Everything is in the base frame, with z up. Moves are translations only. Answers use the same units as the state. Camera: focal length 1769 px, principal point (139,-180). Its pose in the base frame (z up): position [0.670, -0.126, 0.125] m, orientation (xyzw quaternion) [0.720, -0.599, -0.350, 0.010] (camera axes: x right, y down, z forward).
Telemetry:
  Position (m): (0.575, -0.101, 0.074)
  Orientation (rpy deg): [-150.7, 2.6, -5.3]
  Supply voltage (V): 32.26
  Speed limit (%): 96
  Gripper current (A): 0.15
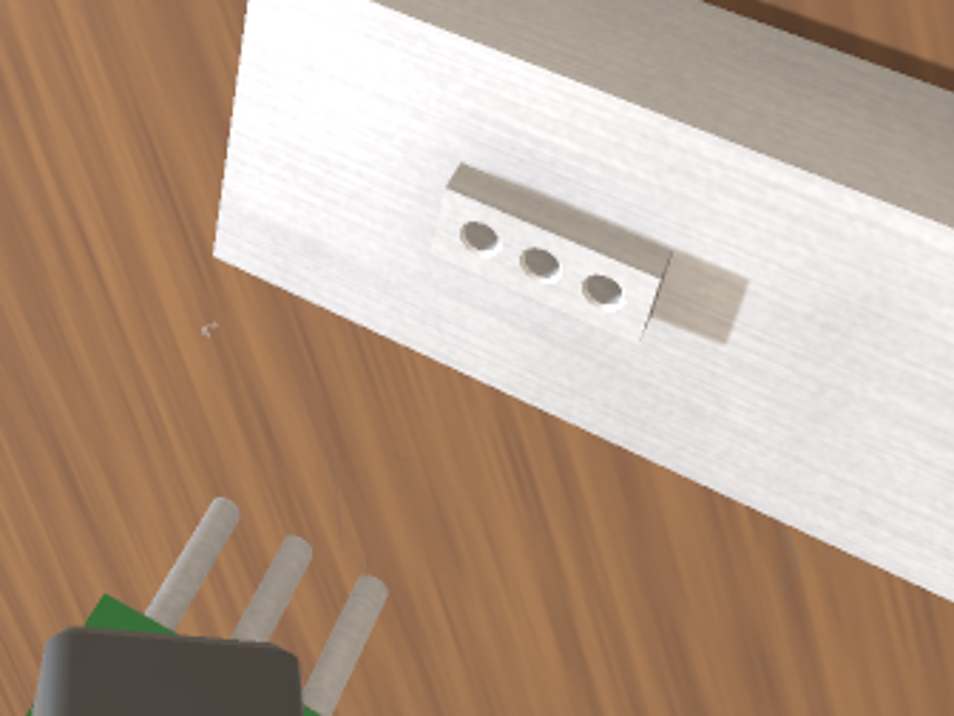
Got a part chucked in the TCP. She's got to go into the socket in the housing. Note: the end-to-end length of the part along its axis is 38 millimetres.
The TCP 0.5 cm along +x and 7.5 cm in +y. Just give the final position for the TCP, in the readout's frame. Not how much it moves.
(0.580, -0.026, 0.074)

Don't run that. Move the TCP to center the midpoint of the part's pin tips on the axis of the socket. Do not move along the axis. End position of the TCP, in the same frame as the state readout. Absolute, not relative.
(0.571, -0.106, 0.074)

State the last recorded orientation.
[-150.7, 2.6, -5.3]
